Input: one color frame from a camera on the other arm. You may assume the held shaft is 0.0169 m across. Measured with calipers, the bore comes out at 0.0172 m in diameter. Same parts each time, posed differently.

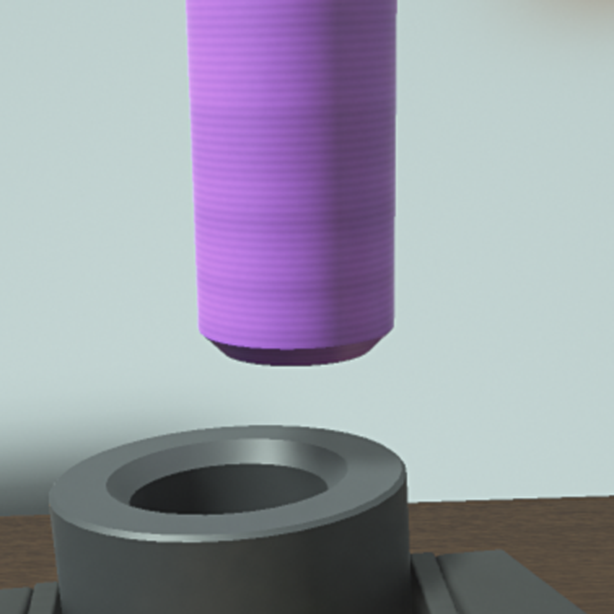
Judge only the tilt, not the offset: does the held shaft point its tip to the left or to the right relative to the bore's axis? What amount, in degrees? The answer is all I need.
3 degrees left

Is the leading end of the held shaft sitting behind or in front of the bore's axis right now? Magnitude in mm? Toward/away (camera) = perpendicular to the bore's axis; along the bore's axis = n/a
4.9 mm behind

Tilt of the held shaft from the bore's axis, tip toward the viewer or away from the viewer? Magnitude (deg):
1 degree away

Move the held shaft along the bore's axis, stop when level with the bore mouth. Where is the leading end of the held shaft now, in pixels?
[302, 451]

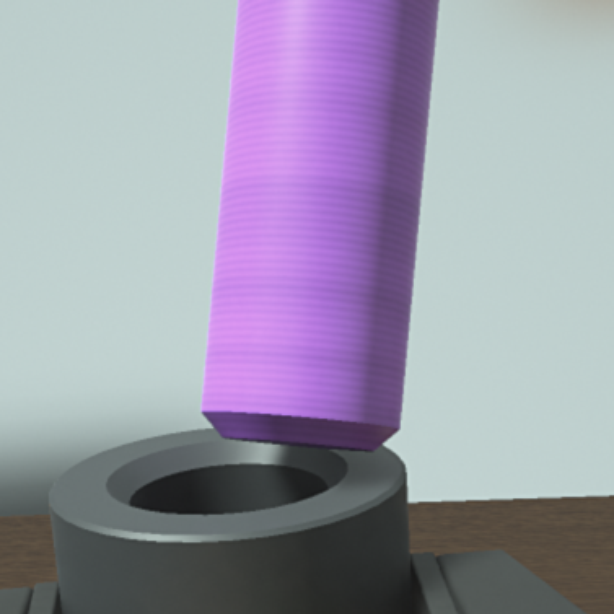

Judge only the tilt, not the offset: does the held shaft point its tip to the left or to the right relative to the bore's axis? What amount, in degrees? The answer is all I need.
9 degrees left

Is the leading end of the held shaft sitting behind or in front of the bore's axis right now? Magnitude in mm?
0.7 mm in front

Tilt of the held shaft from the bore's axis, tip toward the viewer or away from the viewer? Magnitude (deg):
18 degrees toward

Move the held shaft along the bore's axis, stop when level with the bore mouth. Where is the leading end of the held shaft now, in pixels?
[299, 471]

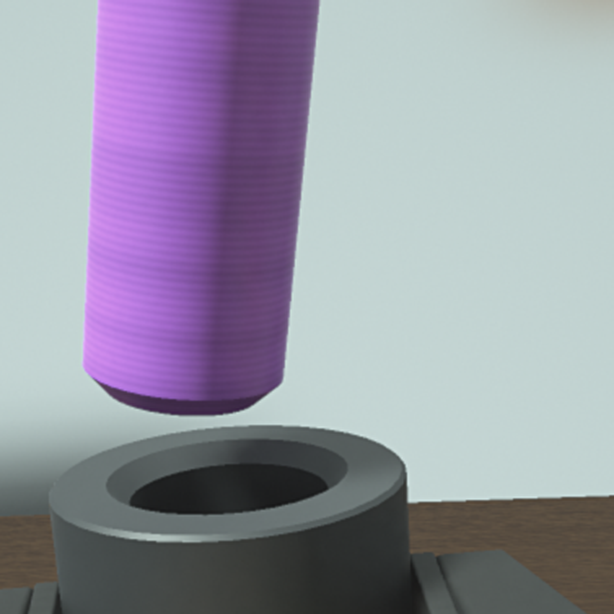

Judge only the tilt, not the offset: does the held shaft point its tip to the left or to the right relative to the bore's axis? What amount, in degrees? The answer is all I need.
9 degrees left

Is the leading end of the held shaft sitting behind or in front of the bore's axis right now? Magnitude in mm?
0.4 mm behind

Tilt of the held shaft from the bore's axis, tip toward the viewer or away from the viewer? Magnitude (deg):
3 degrees away

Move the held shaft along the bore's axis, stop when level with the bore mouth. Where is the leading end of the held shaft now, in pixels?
[189, 475]

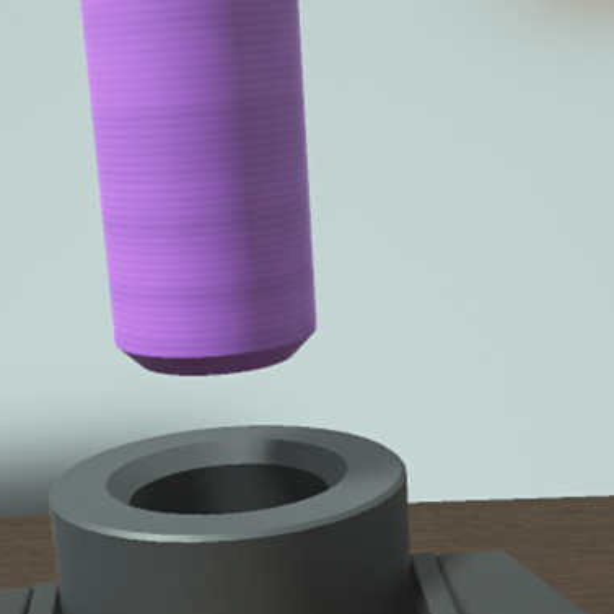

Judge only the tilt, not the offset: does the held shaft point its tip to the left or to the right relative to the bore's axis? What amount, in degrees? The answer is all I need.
0 degrees

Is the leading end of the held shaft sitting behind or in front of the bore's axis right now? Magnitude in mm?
0.0 mm

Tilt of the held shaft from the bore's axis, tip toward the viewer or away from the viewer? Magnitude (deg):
0 degrees

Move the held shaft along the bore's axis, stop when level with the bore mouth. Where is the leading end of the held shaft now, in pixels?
[226, 474]

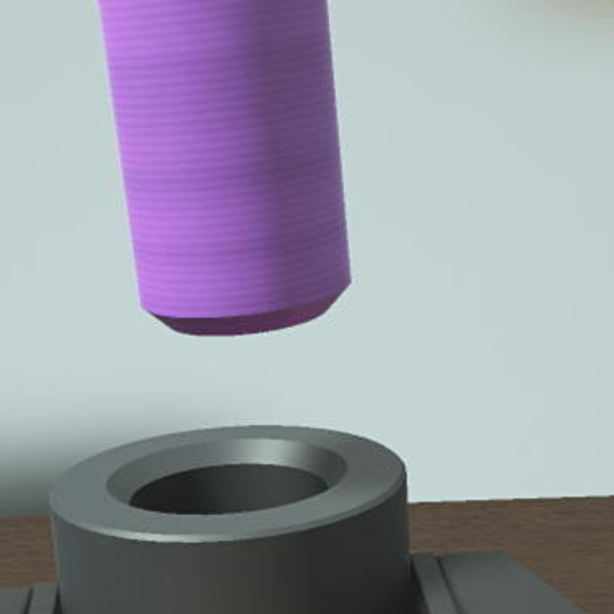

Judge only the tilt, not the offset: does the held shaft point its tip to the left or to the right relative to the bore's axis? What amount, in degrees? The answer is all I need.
2 degrees right

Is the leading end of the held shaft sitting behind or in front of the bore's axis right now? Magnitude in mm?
4.0 mm in front

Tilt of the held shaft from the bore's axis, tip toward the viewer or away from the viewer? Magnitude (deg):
2 degrees away

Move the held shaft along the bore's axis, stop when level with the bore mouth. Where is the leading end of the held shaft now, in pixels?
[260, 486]

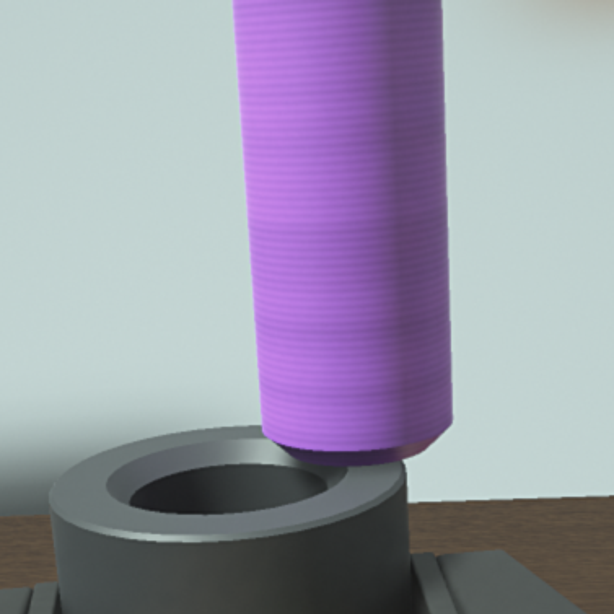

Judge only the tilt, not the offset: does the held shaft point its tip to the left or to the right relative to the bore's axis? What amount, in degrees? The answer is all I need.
0 degrees

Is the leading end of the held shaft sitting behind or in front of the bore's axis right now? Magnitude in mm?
5.7 mm behind

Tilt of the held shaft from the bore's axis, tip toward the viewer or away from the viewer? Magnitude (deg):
0 degrees

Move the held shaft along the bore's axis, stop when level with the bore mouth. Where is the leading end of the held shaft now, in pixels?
[358, 446]

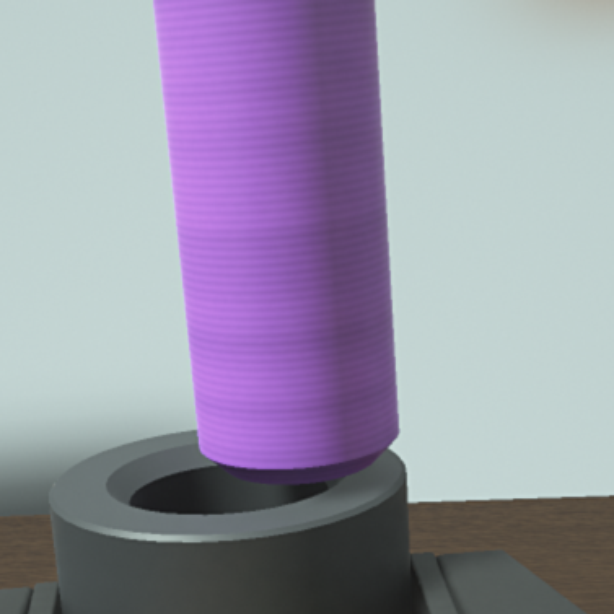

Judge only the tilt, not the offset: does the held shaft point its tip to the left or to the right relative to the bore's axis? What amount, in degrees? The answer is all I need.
1 degree right

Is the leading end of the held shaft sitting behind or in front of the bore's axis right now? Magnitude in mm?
0.9 mm in front

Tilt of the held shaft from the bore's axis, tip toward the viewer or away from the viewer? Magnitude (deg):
0 degrees

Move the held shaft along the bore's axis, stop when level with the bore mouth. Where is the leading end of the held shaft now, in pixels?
[301, 471]

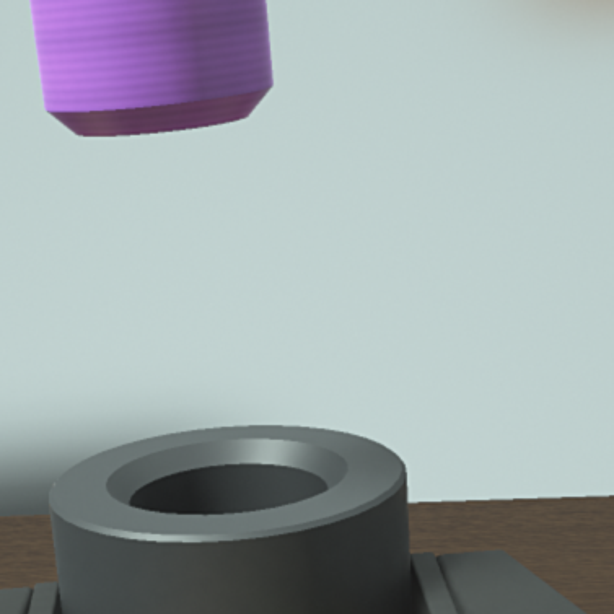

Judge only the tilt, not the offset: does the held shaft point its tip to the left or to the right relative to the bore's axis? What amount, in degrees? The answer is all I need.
1 degree right

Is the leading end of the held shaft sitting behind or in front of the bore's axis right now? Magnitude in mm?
7.7 mm in front

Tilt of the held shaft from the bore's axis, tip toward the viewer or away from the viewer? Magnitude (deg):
1 degree away

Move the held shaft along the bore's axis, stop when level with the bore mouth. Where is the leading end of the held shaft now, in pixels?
[195, 505]
